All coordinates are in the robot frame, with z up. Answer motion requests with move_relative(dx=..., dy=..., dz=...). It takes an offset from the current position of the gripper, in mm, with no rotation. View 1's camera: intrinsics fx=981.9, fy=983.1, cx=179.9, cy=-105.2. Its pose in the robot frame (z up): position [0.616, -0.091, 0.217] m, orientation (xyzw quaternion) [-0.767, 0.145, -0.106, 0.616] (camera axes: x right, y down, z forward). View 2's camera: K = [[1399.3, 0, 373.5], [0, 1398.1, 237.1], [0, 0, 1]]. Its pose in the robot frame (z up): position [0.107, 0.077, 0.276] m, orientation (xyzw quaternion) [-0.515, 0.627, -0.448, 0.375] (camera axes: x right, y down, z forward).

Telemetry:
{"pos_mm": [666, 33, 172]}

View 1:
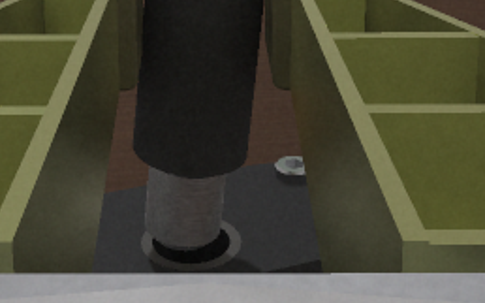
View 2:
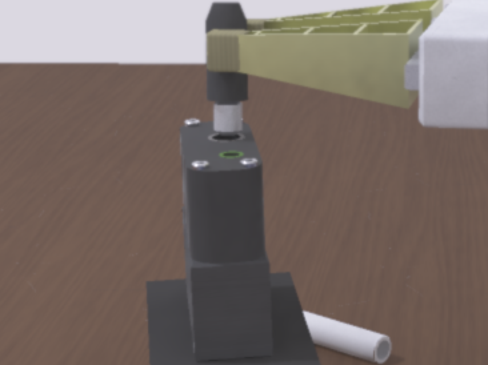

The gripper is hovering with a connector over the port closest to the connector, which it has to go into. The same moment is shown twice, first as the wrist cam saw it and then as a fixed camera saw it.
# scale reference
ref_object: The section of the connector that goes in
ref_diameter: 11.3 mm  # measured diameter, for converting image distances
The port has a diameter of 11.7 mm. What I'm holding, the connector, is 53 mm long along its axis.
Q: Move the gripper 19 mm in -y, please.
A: move_relative(dx=0, dy=-19, dz=0)
